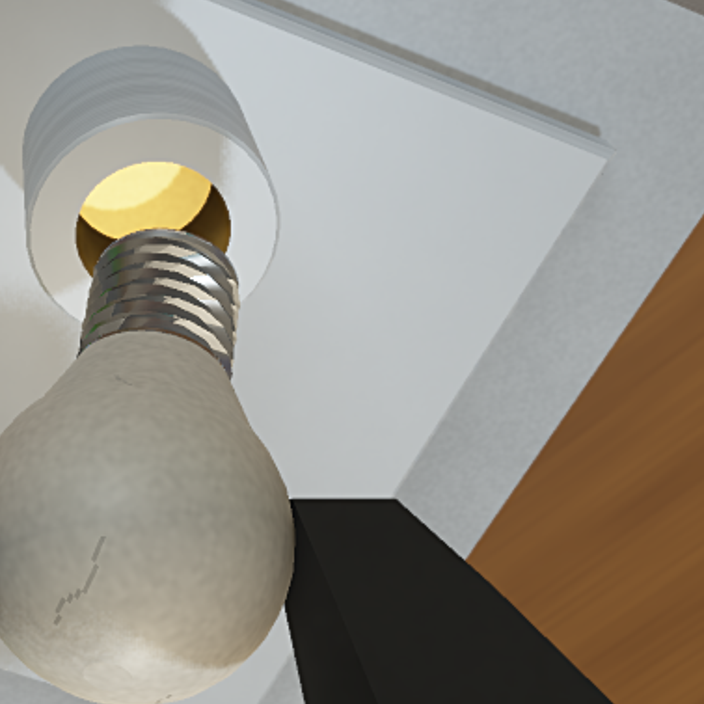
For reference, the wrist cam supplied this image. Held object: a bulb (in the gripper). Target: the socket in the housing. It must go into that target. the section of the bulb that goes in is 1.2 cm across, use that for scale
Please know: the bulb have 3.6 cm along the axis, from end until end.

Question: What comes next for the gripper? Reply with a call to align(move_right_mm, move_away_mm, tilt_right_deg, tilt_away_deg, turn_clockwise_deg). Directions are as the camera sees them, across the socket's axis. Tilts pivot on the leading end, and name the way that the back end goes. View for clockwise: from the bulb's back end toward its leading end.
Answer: align(-0.2, 1.0, 14, -12, 0)
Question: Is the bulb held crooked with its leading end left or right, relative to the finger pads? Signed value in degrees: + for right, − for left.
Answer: 11
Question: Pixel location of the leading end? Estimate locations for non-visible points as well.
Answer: [166, 280]
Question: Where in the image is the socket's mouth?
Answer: [153, 233]
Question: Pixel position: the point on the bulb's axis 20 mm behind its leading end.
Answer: [138, 471]
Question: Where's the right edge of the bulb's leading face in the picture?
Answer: [238, 276]
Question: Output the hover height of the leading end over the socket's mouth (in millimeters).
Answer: 10.6
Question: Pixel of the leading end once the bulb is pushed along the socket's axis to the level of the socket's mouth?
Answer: [153, 223]
